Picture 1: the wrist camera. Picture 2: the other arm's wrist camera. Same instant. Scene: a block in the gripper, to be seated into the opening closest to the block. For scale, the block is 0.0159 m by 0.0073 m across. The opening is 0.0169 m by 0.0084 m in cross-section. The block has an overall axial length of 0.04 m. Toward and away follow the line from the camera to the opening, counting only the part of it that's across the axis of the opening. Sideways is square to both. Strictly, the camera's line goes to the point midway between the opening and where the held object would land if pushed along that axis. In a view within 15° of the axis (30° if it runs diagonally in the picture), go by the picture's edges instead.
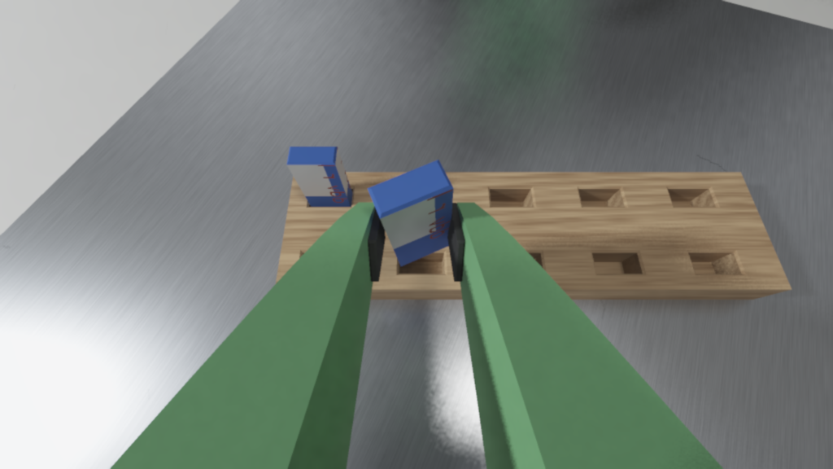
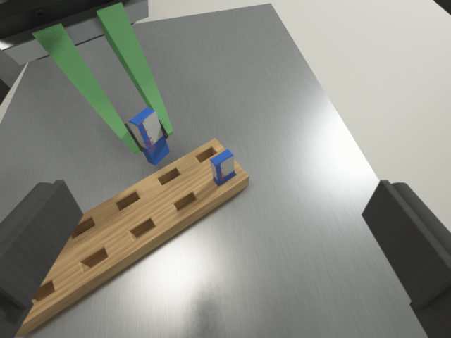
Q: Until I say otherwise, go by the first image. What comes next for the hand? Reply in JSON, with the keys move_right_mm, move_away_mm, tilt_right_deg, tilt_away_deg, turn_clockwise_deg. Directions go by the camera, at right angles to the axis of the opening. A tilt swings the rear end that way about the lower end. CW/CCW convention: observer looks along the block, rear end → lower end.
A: {"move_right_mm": 0.6, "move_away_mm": 2.9, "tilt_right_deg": 4, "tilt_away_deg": 4, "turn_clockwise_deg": 23}
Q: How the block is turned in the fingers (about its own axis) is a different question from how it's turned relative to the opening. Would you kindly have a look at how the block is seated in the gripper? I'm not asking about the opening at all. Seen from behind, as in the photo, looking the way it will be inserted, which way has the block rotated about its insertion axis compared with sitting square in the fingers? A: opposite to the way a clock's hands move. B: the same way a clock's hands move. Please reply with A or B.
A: A
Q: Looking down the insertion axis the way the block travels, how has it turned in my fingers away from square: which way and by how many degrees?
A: Counterclockwise, 23 degrees
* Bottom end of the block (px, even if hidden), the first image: [420, 246]
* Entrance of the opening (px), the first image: [421, 262]
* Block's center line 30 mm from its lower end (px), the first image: [413, 206]
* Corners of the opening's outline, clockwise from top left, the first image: [399, 251], [444, 251], [445, 273], [398, 273]
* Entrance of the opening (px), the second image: [168, 176]
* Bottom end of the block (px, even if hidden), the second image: [159, 157]
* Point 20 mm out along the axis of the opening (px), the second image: [161, 162]
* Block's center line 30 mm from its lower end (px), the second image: [146, 127]
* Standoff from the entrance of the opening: 23 mm
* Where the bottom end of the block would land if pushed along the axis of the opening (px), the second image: [167, 173]
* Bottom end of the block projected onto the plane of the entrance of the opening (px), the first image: [419, 269]
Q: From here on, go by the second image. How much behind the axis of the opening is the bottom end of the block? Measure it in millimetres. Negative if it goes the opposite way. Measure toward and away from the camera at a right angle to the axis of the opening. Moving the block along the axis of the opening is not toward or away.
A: 3
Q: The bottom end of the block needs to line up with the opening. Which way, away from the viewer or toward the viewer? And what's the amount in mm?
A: Toward, 3 mm
